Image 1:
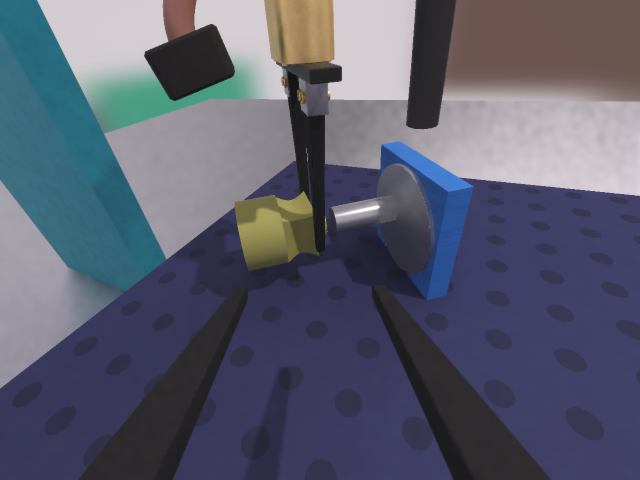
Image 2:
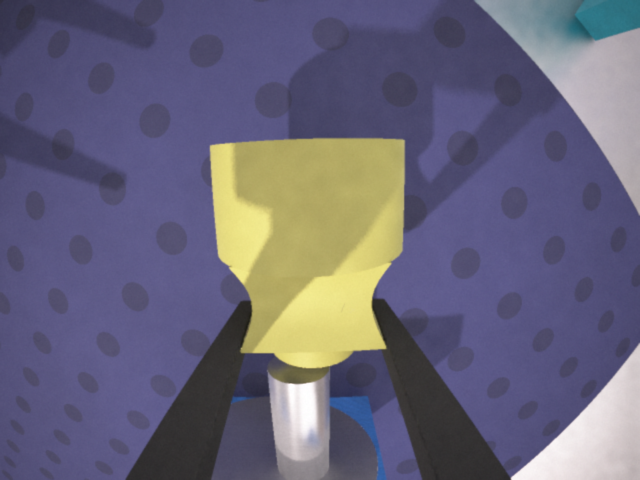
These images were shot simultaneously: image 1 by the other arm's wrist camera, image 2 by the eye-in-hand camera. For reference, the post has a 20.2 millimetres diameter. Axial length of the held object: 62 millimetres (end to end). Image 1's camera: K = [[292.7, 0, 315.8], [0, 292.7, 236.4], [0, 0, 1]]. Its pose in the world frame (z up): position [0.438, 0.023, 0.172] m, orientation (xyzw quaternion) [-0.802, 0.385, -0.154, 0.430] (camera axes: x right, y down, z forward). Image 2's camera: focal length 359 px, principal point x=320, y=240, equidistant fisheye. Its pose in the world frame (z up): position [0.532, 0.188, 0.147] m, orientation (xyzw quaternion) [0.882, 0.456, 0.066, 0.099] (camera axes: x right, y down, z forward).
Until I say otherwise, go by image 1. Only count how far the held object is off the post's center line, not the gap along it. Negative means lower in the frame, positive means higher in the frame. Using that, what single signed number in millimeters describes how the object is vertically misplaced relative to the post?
+1.2 mm
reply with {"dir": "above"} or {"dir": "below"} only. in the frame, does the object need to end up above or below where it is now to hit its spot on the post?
{"dir": "below"}
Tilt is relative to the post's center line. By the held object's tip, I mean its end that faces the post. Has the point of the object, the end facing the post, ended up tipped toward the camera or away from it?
Away from it
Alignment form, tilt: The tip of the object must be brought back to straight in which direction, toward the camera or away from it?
The tip must be brought back 2° toward the camera.
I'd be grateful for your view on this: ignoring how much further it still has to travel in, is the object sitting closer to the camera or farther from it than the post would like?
farther
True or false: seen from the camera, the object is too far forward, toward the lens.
False
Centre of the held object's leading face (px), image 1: x=322, y=220
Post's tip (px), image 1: x=332, y=220
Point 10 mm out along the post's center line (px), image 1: x=320, y=222
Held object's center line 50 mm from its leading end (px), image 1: x=258, y=233
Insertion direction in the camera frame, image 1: [0.97, -0.21, 0.15]
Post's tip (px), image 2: x=298, y=366
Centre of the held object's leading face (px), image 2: x=313, y=344
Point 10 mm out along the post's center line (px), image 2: x=297, y=339
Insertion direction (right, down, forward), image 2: [0.01, 0.97, 0.24]
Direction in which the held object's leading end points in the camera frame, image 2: [0.02, 0.97, 0.26]
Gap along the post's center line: 7.1 mm
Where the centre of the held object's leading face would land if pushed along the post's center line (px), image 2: x=313, y=363
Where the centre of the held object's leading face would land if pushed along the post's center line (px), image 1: x=331, y=218
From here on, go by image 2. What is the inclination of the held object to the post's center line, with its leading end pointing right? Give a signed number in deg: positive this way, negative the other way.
+1
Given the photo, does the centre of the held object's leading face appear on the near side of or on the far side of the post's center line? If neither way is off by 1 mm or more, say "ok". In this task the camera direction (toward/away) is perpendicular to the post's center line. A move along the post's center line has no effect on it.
Far side
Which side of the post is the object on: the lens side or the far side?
the far side
